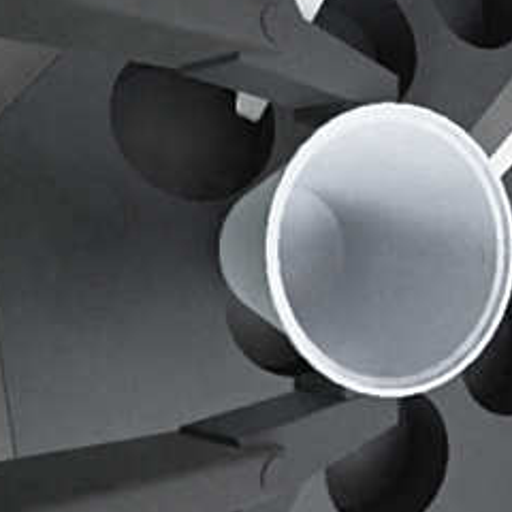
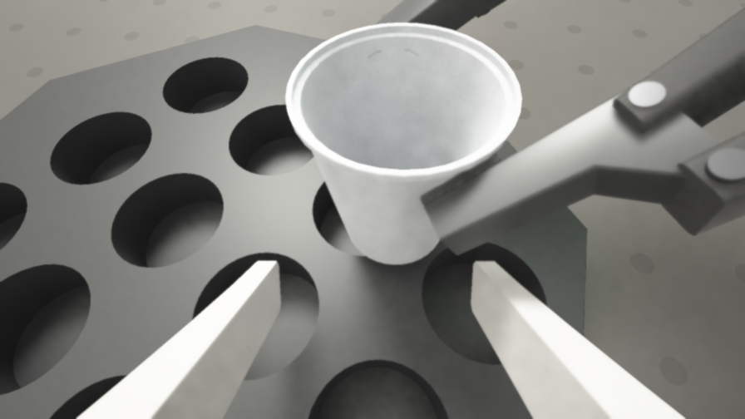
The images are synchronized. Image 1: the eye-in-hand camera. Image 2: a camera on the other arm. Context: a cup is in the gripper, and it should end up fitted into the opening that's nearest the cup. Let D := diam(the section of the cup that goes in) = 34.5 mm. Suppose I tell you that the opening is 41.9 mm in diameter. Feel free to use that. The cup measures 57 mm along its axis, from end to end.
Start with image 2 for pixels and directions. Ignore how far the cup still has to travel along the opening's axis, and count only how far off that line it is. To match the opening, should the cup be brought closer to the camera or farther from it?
Farther
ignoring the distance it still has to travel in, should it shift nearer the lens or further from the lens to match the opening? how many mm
further from the lens, 10.1 mm
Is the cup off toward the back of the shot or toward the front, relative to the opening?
Toward the front
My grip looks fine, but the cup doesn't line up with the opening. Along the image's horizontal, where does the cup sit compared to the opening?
To the right of it.
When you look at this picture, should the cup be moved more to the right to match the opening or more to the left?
left
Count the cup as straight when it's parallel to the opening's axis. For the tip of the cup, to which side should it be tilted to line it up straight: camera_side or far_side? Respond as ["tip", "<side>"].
["tip", "far_side"]
